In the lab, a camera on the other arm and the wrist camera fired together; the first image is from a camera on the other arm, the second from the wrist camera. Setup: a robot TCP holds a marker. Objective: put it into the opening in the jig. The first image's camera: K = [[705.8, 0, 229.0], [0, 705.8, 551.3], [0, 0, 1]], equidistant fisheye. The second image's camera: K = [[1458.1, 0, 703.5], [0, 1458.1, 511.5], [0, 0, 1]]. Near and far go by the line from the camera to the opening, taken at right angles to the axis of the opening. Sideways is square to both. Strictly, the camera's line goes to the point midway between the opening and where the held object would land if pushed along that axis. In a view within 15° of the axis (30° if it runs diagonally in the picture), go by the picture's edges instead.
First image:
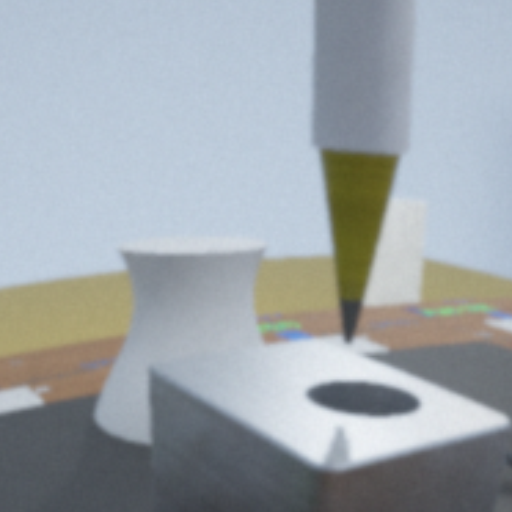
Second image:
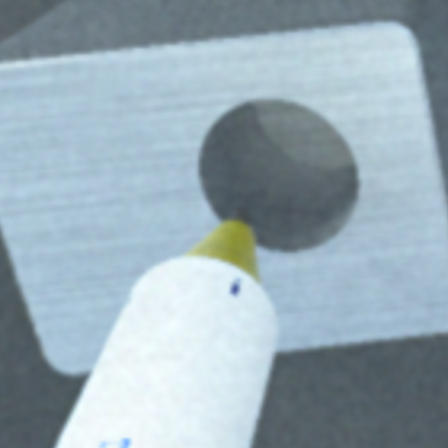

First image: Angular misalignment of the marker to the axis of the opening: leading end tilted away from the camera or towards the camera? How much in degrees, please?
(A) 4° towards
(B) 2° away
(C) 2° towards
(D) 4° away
D
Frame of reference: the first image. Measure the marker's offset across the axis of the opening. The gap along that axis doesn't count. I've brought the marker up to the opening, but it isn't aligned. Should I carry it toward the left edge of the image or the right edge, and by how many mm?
The right edge, 3.5 mm
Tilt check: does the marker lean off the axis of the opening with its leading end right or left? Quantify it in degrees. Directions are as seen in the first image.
left, 1°
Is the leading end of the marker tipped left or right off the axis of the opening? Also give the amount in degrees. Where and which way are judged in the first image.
left, 1°
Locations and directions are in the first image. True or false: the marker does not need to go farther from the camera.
True
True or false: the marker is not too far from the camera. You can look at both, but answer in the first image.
False
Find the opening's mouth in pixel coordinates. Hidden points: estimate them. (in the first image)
[363, 397]
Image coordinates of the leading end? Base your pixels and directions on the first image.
[348, 343]
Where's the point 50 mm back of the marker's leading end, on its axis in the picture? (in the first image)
[363, 66]
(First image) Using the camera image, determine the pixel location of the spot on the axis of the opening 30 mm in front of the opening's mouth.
[374, 235]
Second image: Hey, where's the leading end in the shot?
[243, 214]
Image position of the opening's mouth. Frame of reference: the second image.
[279, 177]
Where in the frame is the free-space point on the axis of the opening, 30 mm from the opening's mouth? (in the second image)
[236, 252]
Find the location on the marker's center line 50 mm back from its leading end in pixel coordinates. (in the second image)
[181, 383]
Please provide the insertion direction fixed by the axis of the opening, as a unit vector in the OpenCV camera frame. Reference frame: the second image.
[-0.08, -0.50, 0.86]
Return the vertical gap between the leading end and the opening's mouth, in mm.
9.6 mm
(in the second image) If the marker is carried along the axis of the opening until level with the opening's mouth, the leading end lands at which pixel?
[256, 191]
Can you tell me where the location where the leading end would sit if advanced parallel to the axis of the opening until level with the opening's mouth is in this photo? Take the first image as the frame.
[344, 392]
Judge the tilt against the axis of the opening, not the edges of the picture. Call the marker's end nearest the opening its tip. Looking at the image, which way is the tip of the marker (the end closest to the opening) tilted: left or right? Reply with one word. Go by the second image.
left
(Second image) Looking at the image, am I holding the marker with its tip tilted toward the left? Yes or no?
Yes
